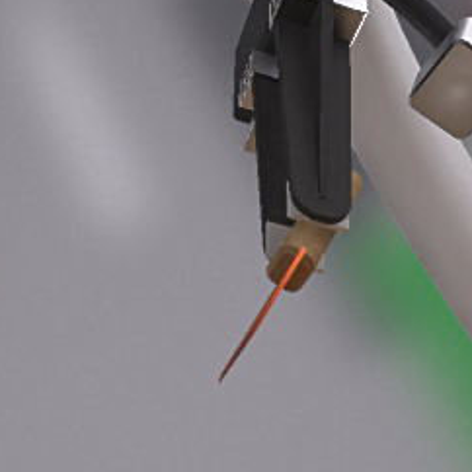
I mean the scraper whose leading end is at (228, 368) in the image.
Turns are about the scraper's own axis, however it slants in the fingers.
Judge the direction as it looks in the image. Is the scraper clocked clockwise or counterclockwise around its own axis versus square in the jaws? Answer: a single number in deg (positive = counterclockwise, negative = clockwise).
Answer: -4

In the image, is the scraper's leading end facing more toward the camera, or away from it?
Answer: Toward

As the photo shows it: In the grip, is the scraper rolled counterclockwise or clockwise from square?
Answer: Clockwise
